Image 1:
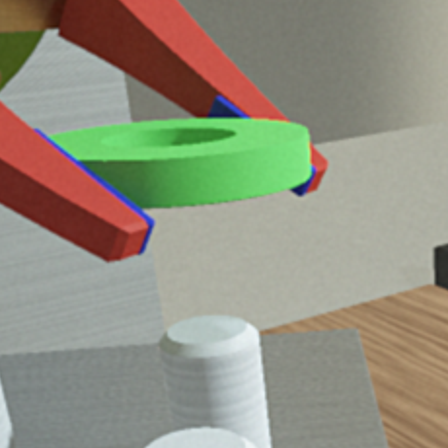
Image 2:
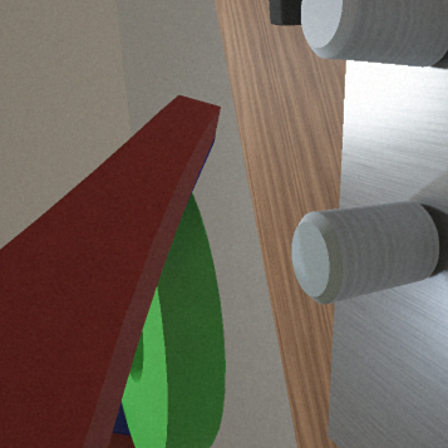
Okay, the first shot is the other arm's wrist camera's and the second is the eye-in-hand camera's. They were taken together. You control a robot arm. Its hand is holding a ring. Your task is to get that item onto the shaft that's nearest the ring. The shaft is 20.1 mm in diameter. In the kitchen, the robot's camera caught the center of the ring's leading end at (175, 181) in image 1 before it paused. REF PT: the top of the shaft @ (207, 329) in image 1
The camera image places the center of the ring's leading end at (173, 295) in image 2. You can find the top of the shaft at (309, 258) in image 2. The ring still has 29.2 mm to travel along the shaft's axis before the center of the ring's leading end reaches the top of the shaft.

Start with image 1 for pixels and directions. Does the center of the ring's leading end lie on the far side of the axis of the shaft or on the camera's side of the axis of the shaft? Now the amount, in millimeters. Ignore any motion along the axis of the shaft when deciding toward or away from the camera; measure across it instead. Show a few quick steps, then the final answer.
Image 1: leading end at (175, 181), shaft at (207, 329)
Image 2: leading end at (173, 295), shaft at (309, 258)
Let g be the gap along the axis, d the offset away from image 1's camera, and s the offset to the right in image 1
s ≈ -2.1 mm
In image 1 it looks 27.9 mm out along the axis: 0.94 g + 0.35 d = 27.9
In image 2 it looks 2.1 mm across the axis (down is positive): 0.96 d - 0.3 s = 2.1
Solving: g = 29.1 mm, d = 1.5 mm
Answer: Far side, 1.5 mm

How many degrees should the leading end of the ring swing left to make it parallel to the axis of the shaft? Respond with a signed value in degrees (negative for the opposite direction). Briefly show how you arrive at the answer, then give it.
Leading end at (175, 181)
10 mm back along its center line: (168, 125)
If it were straight, that would be at (167, 125)
The difference has a component of 0.7 px right
At about 5.55 px/mm, that's 0.7 / 5.55 = 0.1 mm
Its rear end leans asin(0.1 / 10) = 1° that way, so its leading end points left
Answer: -1

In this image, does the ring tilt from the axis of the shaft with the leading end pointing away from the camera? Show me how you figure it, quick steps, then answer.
If it were straight, the ring would be seen about 78° from end-on
It's seen about 80° from end-on
Its rear end leans 80 - 78 = 2° away from the camera, so its leading end points towards the camera
Answer: No

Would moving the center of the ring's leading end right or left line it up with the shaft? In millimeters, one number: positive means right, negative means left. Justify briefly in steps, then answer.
Leading end at (175, 181), shaft at (207, 329)
Gap along the axis ≈ 29.2 mm
Pushed straight on, it lands at (196, 327)
Its miss has a component of 10.6 px left
Scale that way ≈ 5.01 px/mm
Offset = 10.6 / 5.01 = 2.1 mm
Answer: 2.1
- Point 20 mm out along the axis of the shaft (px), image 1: (193, 230)
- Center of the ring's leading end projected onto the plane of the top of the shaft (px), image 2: (314, 268)

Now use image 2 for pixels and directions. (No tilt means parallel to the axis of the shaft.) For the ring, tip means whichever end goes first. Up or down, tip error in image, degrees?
Up 2°

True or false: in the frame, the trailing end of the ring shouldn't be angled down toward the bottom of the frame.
True

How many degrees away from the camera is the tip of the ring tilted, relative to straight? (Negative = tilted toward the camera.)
-2°

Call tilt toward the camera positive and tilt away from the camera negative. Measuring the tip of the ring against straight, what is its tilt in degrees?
+2°

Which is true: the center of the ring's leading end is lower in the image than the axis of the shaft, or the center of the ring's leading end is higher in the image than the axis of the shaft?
Lower

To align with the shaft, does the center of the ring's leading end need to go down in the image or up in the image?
Up
